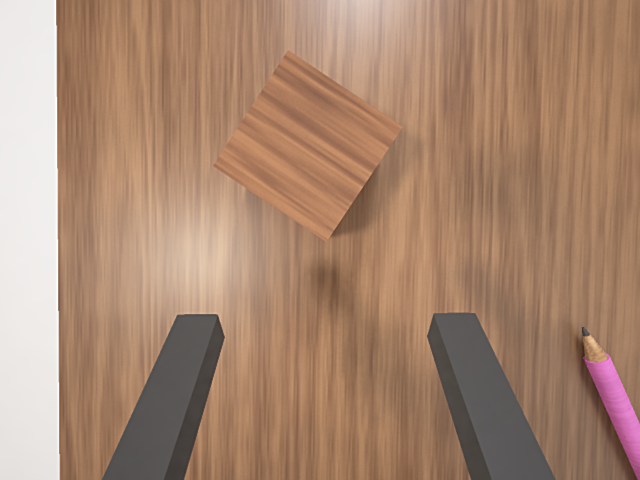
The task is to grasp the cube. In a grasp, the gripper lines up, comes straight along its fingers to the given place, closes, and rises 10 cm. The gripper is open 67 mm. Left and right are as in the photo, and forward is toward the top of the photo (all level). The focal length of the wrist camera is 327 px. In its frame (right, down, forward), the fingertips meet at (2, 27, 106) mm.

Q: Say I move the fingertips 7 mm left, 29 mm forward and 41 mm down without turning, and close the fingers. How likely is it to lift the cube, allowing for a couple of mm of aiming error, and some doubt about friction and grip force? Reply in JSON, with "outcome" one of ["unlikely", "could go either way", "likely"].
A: {"outcome": "unlikely"}
